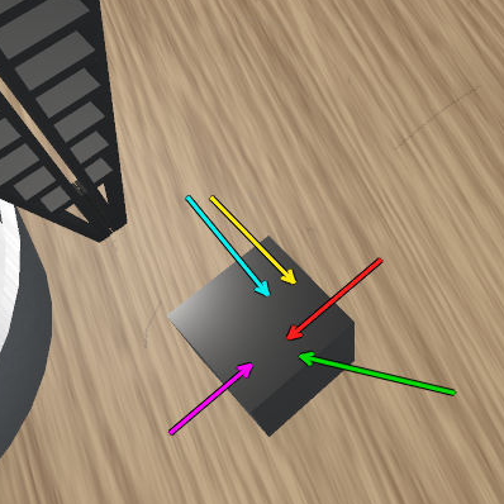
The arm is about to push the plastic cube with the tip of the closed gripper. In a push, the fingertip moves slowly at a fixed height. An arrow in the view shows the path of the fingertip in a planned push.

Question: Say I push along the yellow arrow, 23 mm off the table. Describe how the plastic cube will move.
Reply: It slides, and turns clockwise by about 20° (seen from above).
